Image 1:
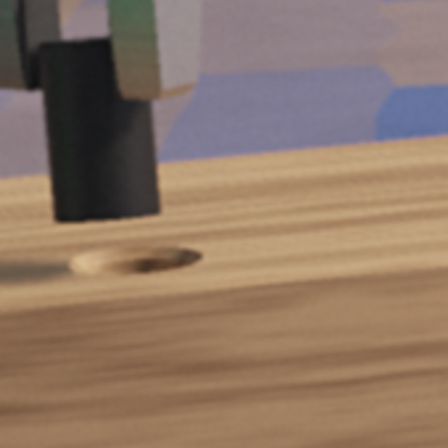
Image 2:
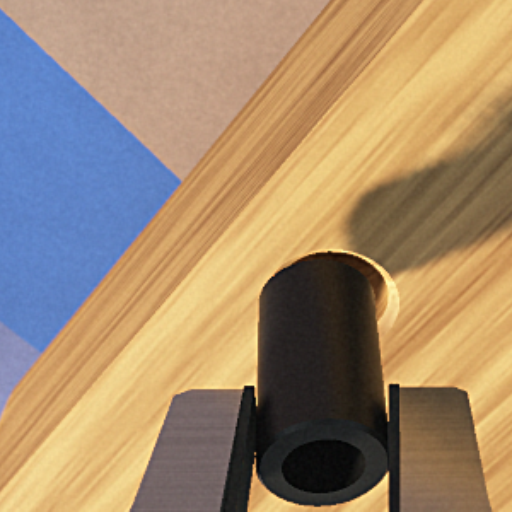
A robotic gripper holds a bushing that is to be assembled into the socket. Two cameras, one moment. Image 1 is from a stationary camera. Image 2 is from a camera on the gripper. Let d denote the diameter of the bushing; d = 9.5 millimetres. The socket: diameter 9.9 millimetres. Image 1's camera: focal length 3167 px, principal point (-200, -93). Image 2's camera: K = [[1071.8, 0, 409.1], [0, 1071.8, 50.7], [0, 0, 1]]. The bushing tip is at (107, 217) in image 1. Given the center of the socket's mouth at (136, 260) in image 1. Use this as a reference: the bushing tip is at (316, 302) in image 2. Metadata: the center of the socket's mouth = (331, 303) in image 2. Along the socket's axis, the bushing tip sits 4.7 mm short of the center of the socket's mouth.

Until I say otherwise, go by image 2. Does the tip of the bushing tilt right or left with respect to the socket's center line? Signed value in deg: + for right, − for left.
-6
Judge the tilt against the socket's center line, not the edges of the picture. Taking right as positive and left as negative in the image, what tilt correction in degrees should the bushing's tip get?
6°
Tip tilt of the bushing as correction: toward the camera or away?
As correction, the tip should be tilted 4° away from the camera.
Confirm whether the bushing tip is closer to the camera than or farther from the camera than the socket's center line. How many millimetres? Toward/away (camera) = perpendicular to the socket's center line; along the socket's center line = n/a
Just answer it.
4.1 mm closer
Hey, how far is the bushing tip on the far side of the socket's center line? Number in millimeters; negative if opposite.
-4.1
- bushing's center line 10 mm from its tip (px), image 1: (97, 102)
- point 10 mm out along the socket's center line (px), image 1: (127, 148)
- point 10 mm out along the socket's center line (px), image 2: (325, 388)
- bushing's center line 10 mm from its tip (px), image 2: (321, 401)
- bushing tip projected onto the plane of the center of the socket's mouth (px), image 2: (320, 265)
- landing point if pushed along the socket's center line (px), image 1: (111, 270)
